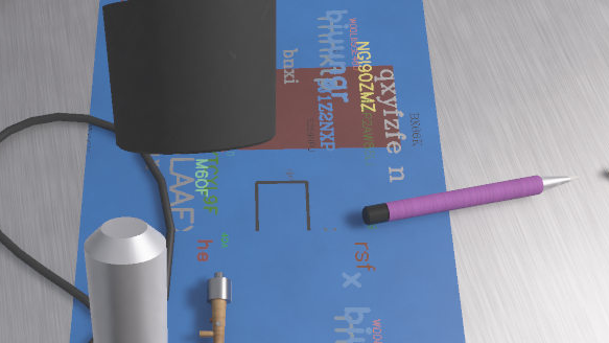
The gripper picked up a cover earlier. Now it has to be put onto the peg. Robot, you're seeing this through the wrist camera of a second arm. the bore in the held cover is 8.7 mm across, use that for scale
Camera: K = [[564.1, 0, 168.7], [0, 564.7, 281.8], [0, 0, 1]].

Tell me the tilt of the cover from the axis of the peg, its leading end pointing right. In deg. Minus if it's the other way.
3.2

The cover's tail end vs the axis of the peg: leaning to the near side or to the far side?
far side

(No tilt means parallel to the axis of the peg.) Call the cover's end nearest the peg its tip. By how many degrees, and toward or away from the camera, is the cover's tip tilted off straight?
10.2 degrees, toward the camera.

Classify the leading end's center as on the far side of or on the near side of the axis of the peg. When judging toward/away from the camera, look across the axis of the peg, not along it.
far side

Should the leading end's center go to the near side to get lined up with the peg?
yes

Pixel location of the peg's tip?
(124, 227)

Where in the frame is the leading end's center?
(195, 140)

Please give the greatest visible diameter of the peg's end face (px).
47 px

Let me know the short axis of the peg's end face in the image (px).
21 px

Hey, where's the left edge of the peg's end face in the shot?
(100, 227)

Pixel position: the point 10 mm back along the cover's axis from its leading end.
(190, 40)

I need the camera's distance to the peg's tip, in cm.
5.5 cm

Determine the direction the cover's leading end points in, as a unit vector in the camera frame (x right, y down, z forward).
[0.07, 0.92, 0.38]

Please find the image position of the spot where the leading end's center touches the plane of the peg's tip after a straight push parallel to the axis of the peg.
(194, 181)

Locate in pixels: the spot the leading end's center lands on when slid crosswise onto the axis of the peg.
(121, 180)
